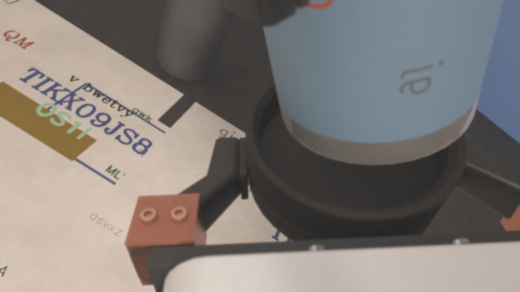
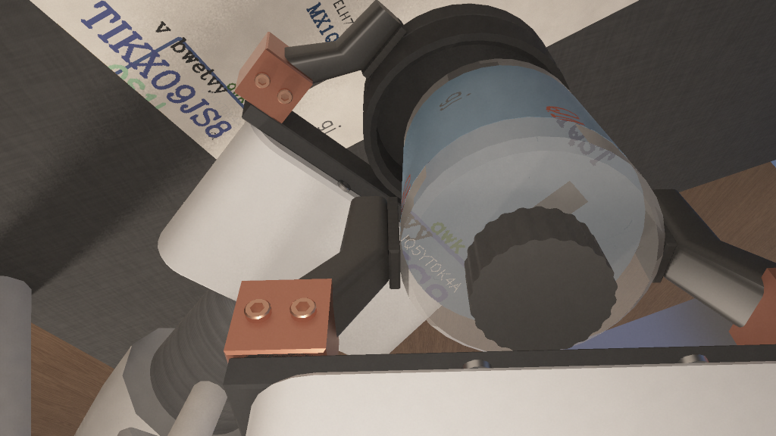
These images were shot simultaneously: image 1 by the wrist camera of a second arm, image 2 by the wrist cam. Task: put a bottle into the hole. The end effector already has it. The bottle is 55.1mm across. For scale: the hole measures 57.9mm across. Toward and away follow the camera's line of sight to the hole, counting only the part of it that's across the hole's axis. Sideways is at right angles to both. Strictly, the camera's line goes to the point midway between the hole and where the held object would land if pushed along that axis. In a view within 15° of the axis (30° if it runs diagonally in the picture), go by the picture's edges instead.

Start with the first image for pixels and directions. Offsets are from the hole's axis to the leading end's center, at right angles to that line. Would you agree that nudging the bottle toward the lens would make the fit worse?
No
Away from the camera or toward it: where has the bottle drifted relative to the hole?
Away from it
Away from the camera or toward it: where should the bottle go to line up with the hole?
Toward it
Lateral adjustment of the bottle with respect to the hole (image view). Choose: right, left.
Left
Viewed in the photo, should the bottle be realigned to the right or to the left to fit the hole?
Left
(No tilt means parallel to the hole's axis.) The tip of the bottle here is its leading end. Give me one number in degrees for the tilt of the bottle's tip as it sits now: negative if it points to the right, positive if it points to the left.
-12°
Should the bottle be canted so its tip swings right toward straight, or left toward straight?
Left
